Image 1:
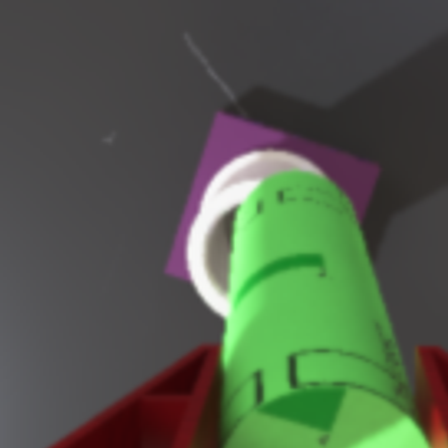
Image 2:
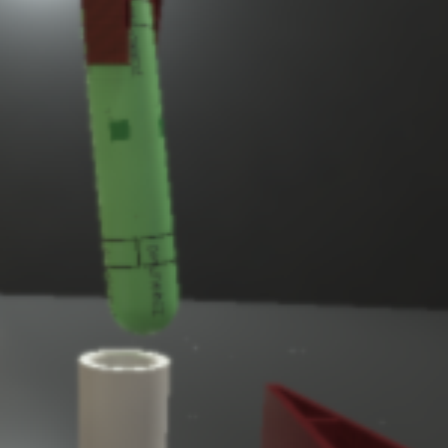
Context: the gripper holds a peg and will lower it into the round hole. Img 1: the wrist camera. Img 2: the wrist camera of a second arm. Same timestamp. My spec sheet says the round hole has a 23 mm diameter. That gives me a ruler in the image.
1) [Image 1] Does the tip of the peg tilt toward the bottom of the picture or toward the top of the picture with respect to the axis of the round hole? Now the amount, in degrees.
6 degrees up
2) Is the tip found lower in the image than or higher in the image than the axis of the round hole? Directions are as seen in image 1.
Higher
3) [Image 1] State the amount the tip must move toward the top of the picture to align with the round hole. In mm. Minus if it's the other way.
-10
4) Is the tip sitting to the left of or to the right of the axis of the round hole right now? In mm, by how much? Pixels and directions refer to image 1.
7 mm right
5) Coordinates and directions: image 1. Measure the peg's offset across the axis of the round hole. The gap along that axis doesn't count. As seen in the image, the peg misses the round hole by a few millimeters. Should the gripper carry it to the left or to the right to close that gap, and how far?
To the left, 7 mm
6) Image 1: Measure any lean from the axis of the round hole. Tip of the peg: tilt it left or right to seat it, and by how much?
Right by 3°
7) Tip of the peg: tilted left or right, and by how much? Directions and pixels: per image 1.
Left by 3°
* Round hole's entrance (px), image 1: (262, 254)
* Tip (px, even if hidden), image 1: (294, 215)
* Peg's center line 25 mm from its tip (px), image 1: (298, 252)
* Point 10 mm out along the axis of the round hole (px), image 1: (259, 263)
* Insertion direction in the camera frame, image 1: [-0.04, -0.19, 0.98]
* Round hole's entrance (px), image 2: (124, 359)
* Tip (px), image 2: (146, 333)
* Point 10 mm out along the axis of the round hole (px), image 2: (125, 331)
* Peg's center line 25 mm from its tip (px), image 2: (139, 258)
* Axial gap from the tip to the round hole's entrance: 11 mm
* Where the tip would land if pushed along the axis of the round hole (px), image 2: (145, 366)
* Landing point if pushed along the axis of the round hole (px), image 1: (295, 207)
